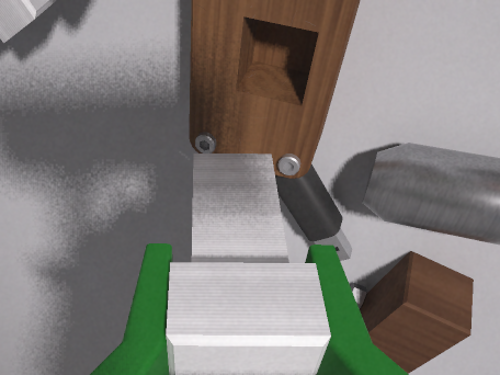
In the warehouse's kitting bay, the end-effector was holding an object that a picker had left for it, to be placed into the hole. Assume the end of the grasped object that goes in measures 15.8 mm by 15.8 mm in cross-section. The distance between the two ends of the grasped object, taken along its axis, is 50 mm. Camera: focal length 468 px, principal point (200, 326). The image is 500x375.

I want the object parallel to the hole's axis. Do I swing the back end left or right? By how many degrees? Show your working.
Tip at (230, 184)
30 mm back along its center line: (236, 286)
If it were straight, that would be at (180, 287)
The difference has a component of 48.3 px right
At about 5.53 px/mm, that's 48.3 / 5.53 = 8.7 mm
Its back end leans asin(8.7 / 30) = 17° that way, so its tip points left
So: Left, 17°
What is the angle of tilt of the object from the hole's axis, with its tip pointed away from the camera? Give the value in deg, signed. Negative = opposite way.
11
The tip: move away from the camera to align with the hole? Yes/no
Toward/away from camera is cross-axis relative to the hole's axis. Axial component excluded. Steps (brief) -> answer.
Tip at (230, 184), hole at (274, 63)
Gap along the axis ≈ 29.4 mm
Pushed straight in, it lands at (265, 109)
Its miss has a component of 44.2 px away from the camera
Scale that way ≈ 4.03 px/mm
Offset = 44.2 / 4.03 = 11.0 mm
So: No
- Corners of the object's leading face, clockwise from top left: (198, 154), (266, 155), (258, 210), (197, 209)
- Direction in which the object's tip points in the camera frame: [0.00, -0.79, 0.61]
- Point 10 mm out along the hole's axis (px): (262, 86)
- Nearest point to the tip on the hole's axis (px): (236, 138)
